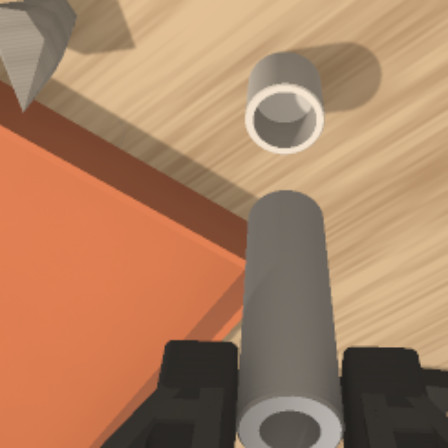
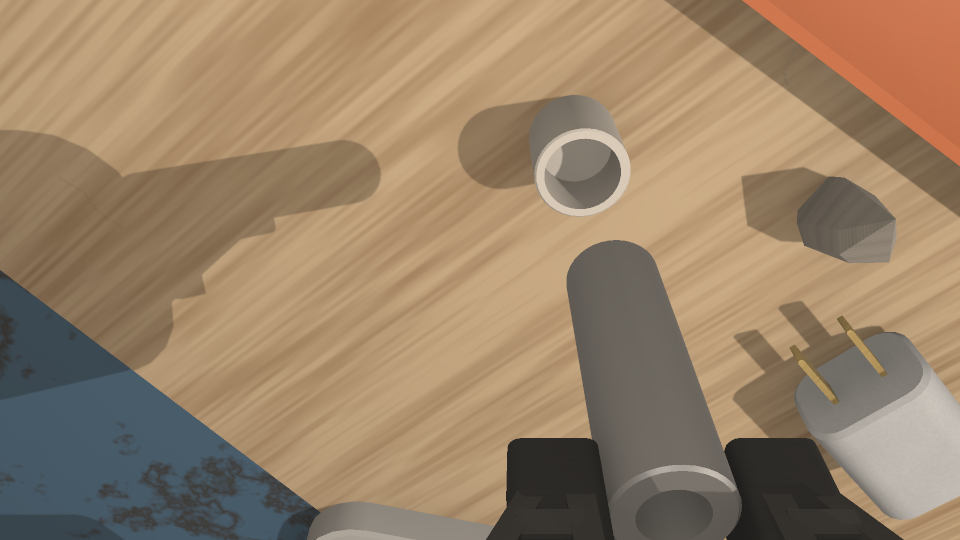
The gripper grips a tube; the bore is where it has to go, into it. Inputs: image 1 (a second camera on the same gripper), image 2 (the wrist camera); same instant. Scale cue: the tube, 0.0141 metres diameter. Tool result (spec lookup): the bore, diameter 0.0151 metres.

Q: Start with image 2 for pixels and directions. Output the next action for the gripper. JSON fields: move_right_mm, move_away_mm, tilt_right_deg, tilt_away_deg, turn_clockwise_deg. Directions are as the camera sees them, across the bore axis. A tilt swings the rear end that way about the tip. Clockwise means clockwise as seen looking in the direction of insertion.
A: {"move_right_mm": -0.1, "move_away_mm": 0.4, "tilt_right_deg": 0, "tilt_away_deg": 0, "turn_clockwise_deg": 0}
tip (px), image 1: (285, 221)
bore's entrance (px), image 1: (284, 120)
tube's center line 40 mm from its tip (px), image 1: (289, 393)
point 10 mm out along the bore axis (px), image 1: (285, 141)
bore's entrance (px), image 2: (582, 174)
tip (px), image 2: (612, 280)
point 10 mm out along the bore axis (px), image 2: (588, 197)
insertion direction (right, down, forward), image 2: [0.00, -0.52, 0.86]
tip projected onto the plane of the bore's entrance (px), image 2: (582, 172)
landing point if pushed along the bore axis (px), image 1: (284, 122)
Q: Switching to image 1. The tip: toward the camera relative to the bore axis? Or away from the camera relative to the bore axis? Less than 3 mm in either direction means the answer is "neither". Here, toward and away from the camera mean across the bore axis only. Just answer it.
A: neither
